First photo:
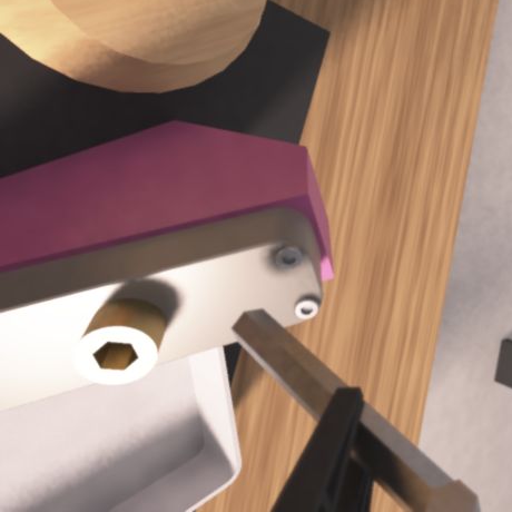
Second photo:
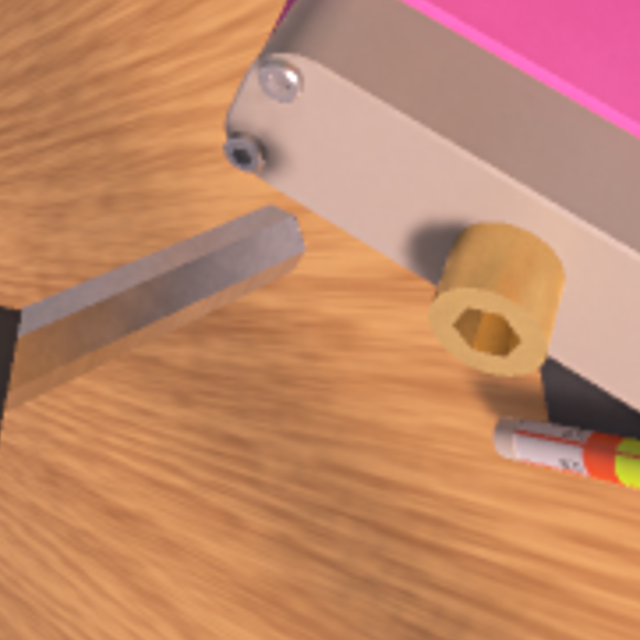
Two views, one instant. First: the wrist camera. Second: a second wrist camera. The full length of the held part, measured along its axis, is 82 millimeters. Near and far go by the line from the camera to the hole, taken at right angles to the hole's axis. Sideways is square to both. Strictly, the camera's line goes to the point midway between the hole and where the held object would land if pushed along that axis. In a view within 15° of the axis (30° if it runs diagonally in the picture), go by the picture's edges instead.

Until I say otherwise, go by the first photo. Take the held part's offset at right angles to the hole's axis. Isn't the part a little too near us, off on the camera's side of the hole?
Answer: Yes
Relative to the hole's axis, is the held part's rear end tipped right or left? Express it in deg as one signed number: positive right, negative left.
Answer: 28
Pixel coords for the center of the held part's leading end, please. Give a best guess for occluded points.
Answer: (249,323)
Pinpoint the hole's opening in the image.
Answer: (115,356)
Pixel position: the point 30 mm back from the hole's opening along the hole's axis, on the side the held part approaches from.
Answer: (73,453)
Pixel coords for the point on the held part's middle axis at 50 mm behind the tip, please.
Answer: (364,434)
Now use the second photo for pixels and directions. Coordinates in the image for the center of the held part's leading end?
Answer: (285,235)
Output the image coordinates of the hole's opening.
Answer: (486,332)
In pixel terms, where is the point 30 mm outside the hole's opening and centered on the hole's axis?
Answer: (423,538)
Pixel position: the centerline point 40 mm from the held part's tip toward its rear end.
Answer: (32,350)
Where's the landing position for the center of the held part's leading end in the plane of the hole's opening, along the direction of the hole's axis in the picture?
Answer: (294,217)
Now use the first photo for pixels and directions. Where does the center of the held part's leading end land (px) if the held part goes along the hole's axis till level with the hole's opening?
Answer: (250,315)
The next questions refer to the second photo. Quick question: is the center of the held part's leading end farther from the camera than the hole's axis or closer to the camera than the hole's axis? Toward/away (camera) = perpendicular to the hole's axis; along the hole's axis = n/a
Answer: Closer
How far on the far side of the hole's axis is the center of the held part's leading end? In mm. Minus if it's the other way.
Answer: -3.9
